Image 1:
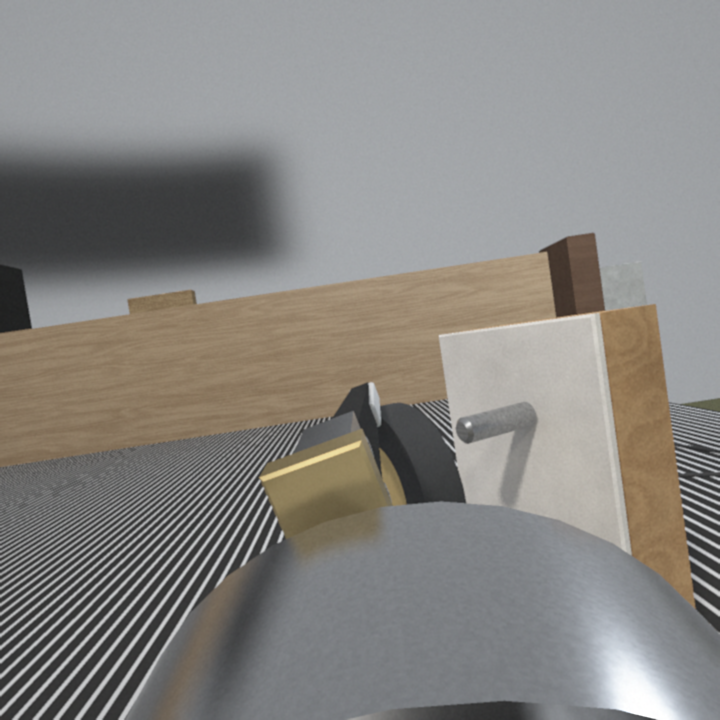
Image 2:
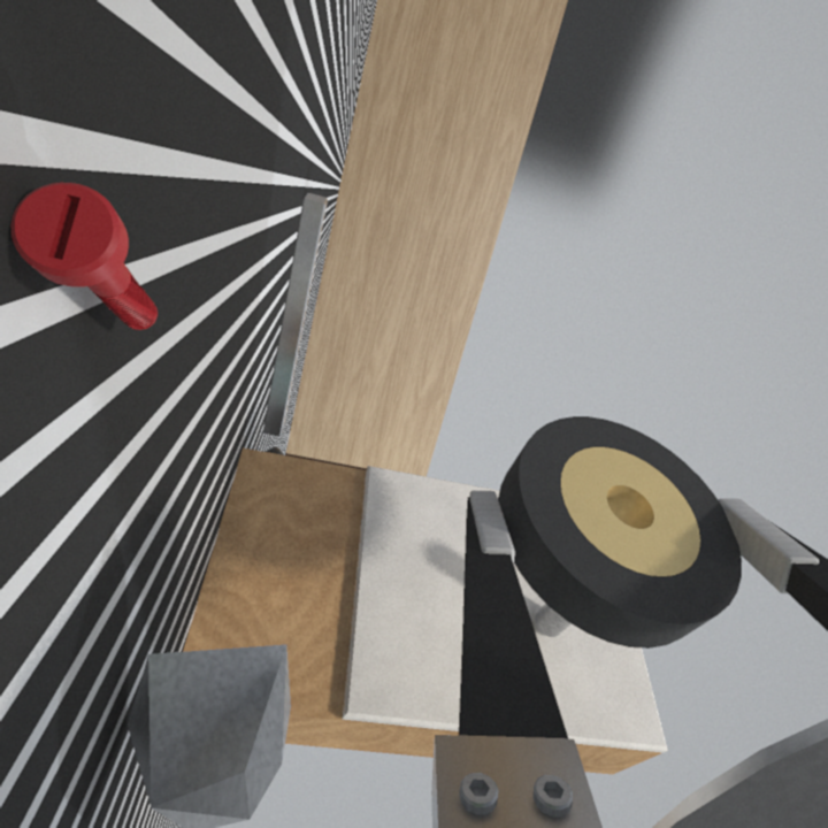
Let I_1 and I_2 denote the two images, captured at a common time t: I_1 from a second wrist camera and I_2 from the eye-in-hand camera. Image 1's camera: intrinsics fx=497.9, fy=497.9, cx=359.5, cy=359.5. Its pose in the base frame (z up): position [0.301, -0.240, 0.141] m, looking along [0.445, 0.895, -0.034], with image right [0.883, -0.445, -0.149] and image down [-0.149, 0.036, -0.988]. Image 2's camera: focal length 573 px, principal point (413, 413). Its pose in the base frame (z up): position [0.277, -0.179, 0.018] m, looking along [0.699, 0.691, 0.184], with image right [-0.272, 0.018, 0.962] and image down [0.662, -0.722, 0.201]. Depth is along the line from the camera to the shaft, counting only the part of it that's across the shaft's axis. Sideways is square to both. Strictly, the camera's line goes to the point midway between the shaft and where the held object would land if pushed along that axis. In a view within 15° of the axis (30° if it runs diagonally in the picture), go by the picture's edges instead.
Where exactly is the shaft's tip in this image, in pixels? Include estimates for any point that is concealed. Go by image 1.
(461, 431)
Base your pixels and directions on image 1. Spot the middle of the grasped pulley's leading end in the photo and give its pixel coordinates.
(414, 485)
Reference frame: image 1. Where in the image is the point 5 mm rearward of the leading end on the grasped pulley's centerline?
(401, 489)
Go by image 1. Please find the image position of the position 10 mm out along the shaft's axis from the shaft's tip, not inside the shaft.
(438, 437)
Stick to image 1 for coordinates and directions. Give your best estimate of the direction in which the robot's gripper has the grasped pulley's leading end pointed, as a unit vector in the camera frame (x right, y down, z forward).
[0.88, -0.14, 0.44]
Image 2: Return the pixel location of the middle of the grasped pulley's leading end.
(600, 536)
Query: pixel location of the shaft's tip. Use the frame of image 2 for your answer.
(596, 578)
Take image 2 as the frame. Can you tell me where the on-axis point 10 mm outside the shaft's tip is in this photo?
(614, 560)
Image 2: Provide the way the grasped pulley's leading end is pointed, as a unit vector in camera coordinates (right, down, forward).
[-0.28, 0.66, 0.70]
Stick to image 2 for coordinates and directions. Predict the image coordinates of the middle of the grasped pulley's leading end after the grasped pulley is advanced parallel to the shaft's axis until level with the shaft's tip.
(557, 581)
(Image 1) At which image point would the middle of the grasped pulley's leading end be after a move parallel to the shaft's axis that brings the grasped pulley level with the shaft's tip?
(472, 467)
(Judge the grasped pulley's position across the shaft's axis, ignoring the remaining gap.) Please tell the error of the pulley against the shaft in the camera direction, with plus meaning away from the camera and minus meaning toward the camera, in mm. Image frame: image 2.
-10.9 mm
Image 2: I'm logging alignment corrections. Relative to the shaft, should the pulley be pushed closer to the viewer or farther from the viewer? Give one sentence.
It should be pushed farther from the viewer.
